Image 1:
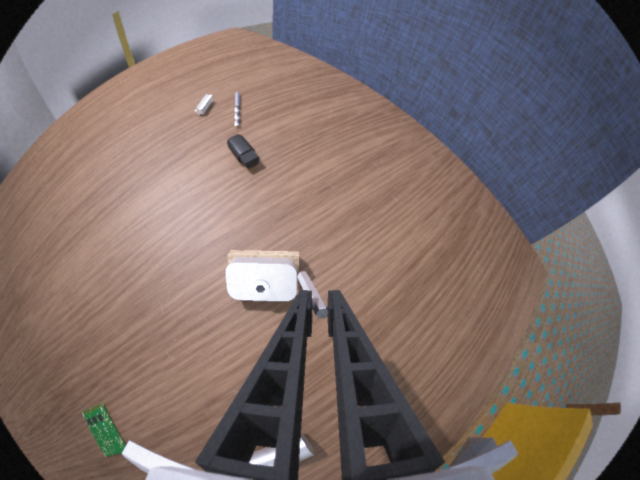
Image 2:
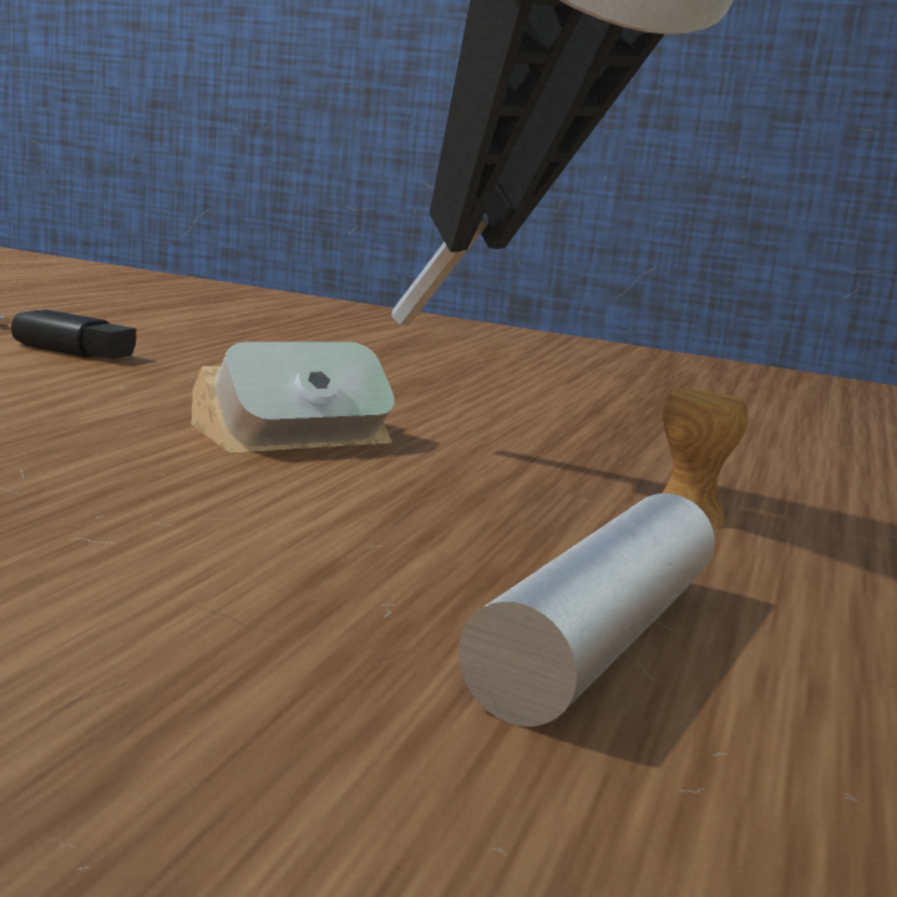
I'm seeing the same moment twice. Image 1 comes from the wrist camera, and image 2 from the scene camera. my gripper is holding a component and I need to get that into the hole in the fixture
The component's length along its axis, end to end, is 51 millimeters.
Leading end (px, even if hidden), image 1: [302, 275]
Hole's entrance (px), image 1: [260, 289]
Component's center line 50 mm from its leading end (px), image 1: [322, 313]
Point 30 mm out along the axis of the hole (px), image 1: [254, 309]
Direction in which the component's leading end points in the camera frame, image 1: [-0.27, -0.24, 0.93]
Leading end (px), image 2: [399, 318]
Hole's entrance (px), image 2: [319, 380]
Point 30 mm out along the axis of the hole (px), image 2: [350, 319]
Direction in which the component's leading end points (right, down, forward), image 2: [-0.54, 0.59, 0.60]
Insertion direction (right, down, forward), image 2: [-0.41, 0.58, 0.70]
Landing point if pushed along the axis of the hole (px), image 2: [387, 340]
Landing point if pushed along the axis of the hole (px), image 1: [302, 269]

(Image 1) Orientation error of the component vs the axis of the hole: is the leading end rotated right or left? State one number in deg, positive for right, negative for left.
-9

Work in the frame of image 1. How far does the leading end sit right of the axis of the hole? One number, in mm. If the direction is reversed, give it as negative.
30.1

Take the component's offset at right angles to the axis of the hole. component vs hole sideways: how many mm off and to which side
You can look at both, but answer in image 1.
30.1 mm, right

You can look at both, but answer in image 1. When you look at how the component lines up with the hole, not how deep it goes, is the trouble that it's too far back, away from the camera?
No

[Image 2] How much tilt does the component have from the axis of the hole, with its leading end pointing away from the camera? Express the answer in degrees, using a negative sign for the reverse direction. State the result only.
-7

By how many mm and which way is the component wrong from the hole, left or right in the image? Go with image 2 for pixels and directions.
14.1 mm right
